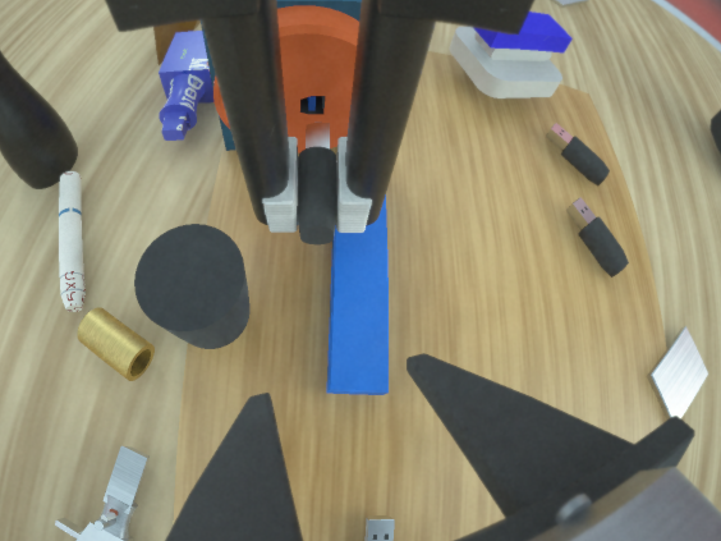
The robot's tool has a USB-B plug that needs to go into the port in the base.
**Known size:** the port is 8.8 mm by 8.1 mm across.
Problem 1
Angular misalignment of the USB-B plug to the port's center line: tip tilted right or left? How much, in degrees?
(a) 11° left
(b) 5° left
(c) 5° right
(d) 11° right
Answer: c

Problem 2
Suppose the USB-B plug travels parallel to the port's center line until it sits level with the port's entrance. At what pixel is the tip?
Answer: x=315, y=107

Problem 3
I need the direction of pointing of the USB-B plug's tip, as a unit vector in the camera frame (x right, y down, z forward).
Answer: [0.00, -0.96, 0.28]

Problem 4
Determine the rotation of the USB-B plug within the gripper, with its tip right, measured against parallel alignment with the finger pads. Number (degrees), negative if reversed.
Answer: 0

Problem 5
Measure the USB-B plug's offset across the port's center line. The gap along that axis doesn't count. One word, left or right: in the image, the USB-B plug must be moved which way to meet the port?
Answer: left

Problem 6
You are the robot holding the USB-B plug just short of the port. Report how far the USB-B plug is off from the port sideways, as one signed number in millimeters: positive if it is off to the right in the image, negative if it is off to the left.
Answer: +1 mm

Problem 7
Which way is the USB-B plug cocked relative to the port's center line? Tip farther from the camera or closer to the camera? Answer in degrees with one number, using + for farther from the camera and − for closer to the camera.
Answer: -2

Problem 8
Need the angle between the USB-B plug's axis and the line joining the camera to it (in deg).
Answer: 50

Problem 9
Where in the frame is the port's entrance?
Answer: x=312, y=105

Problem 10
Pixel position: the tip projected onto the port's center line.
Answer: x=314, y=128

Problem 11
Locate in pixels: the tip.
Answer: x=317, y=130

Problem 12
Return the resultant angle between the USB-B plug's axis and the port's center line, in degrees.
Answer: 5
